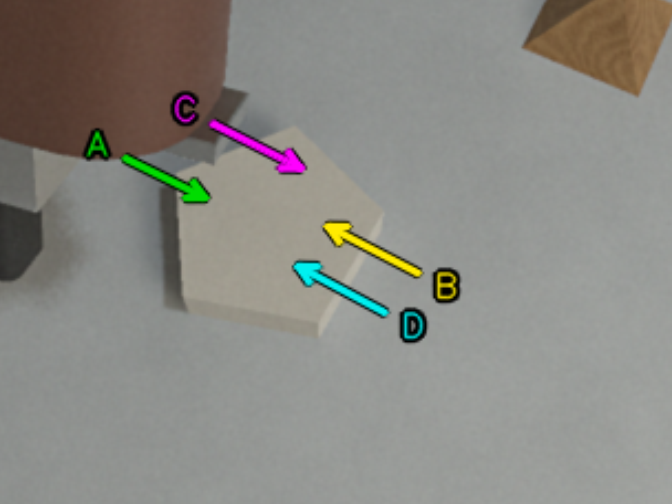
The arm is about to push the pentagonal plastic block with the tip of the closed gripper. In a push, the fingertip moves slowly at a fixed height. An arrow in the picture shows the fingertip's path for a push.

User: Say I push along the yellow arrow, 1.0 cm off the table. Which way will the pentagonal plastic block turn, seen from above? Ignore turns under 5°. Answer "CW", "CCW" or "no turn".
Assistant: CCW
